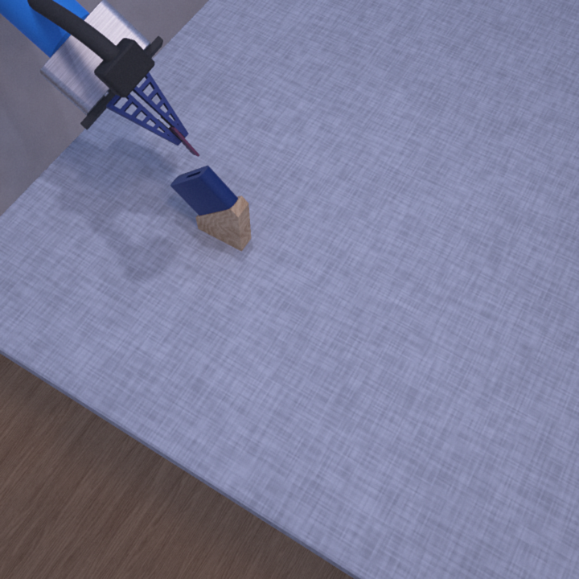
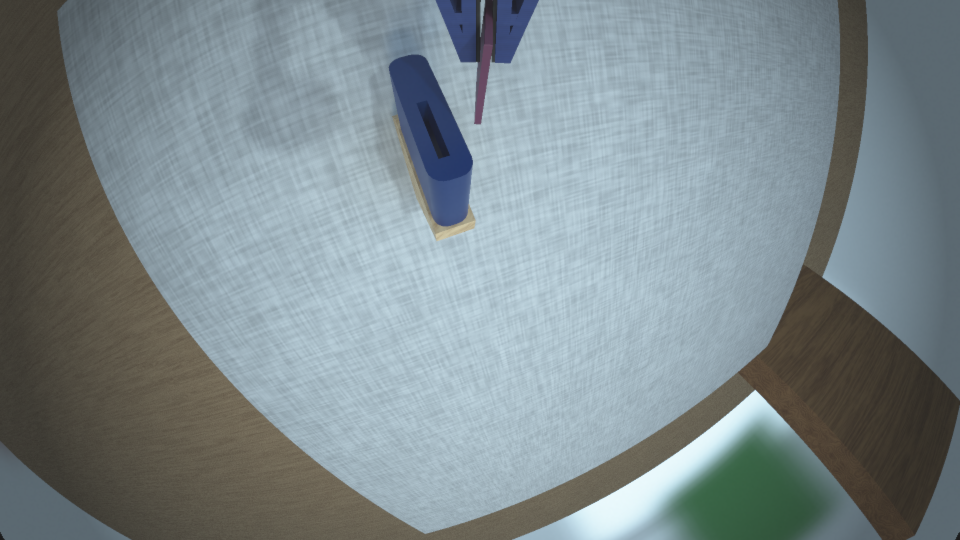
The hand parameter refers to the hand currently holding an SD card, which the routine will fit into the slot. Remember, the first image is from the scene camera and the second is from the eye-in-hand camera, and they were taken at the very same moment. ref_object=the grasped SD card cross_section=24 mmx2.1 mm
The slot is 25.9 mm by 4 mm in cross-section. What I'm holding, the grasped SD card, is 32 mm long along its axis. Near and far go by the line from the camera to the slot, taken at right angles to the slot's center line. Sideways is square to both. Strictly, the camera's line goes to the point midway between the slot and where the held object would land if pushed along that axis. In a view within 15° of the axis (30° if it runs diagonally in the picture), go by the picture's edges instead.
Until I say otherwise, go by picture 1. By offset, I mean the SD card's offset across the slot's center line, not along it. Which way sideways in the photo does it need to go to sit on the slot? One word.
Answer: left
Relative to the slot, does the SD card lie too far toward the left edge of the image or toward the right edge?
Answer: It lies too far toward the right edge.
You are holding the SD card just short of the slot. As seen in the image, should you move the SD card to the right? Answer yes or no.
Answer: No
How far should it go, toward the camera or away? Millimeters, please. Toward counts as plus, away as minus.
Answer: +8.1 mm
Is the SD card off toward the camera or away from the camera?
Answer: away from the camera
